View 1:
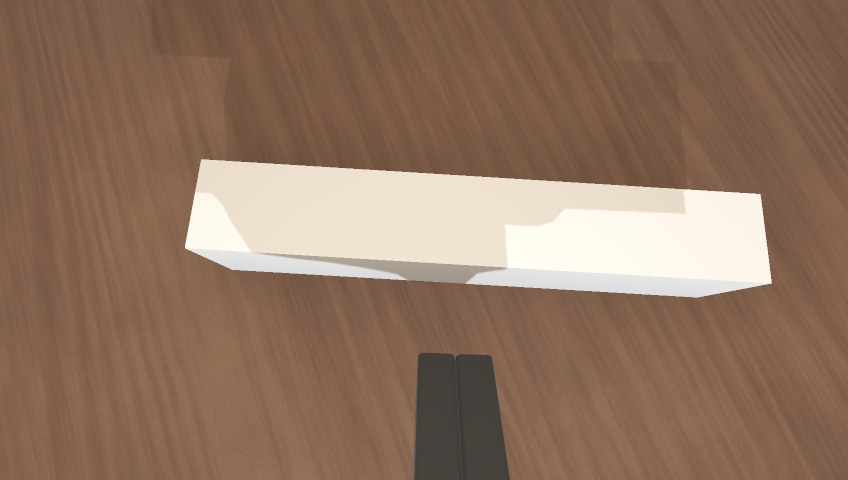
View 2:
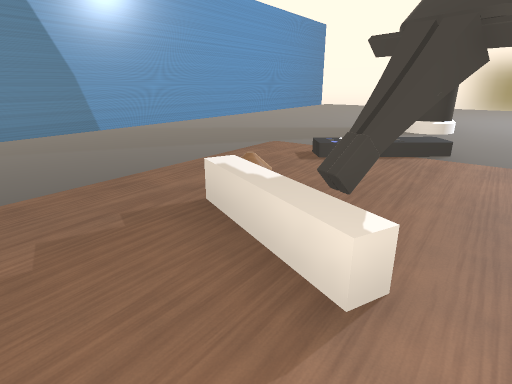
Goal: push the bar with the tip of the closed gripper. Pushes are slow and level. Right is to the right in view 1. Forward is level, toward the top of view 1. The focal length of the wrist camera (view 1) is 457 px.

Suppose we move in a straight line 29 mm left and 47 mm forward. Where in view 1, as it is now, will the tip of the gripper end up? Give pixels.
(342, 193)

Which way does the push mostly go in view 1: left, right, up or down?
up

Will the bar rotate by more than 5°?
Yes

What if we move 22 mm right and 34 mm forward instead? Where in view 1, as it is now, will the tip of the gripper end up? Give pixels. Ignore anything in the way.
(533, 243)

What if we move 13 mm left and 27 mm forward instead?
(399, 268)

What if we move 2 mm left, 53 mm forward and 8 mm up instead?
(445, 163)
